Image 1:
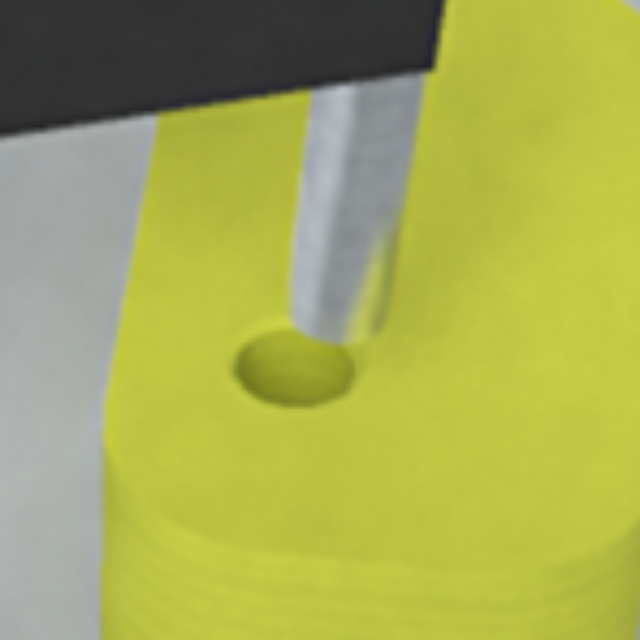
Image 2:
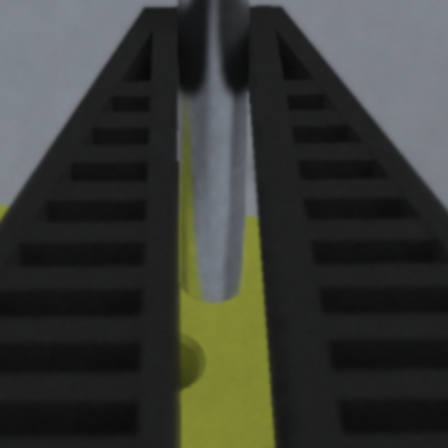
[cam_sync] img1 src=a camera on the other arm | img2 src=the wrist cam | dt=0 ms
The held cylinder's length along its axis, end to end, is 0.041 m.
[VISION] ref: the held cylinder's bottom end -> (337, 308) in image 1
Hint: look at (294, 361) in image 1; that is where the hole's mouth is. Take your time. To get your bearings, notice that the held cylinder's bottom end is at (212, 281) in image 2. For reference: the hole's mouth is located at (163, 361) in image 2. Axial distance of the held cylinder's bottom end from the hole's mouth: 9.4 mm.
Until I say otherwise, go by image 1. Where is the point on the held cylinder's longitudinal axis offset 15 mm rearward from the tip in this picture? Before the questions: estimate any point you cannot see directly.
(363, 123)
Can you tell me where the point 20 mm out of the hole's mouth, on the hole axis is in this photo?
(310, 122)
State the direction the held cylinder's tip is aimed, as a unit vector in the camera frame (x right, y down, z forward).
[-0.07, 0.66, 0.75]
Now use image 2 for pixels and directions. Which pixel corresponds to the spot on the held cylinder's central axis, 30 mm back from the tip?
(213, 32)
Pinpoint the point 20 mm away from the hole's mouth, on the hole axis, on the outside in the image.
(158, 219)
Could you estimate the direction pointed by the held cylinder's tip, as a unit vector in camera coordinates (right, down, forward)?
[0.01, 0.85, 0.53]
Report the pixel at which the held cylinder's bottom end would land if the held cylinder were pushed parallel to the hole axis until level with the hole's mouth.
(212, 345)
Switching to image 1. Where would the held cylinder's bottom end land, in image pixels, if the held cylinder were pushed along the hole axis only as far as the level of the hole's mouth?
(328, 417)
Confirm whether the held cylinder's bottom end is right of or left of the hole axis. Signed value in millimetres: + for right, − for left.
+2
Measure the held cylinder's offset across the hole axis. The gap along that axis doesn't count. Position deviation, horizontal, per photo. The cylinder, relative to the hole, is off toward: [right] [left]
Right
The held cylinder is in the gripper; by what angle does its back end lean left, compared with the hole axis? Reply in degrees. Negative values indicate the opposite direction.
-2.9
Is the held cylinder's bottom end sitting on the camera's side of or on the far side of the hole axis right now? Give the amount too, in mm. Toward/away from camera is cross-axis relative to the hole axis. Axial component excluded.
Camera's side, 5 mm
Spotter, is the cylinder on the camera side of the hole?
Yes
